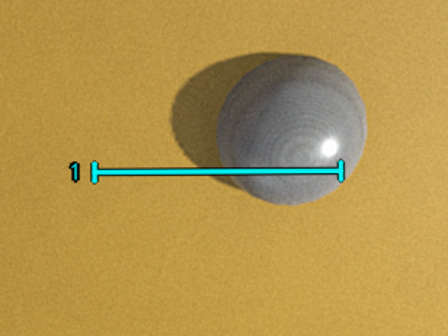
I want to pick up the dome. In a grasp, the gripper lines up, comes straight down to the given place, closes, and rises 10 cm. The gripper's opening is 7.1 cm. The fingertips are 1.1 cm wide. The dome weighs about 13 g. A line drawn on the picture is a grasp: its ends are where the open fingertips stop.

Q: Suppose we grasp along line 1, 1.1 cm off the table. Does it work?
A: No.
